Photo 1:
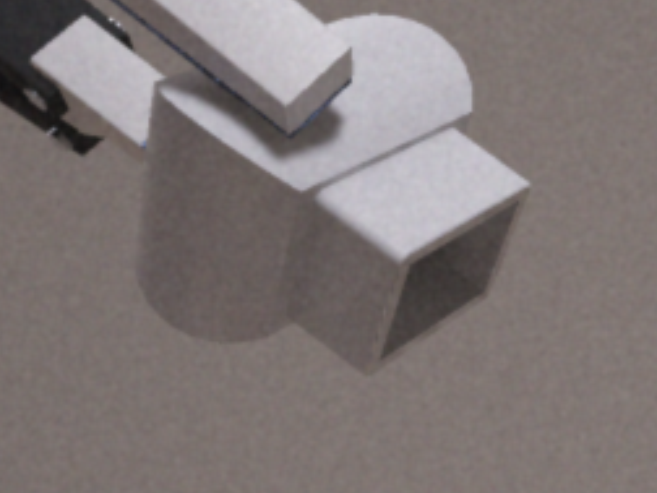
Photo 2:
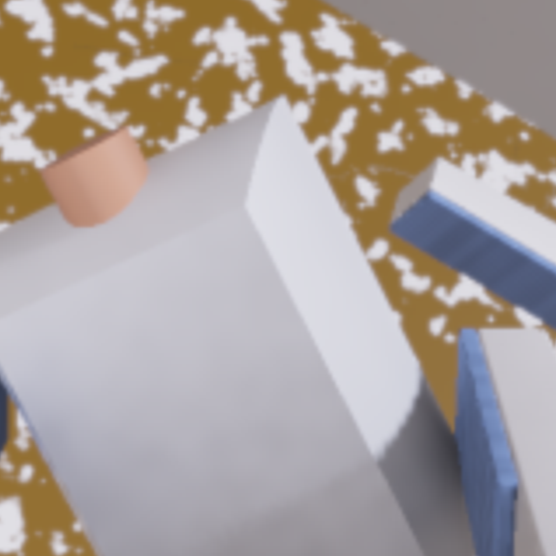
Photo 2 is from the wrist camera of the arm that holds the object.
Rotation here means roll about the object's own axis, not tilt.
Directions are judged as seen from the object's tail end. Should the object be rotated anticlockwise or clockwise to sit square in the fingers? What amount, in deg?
Clockwise, 28°

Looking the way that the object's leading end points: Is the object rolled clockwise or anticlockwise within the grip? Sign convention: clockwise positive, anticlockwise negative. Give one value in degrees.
-28
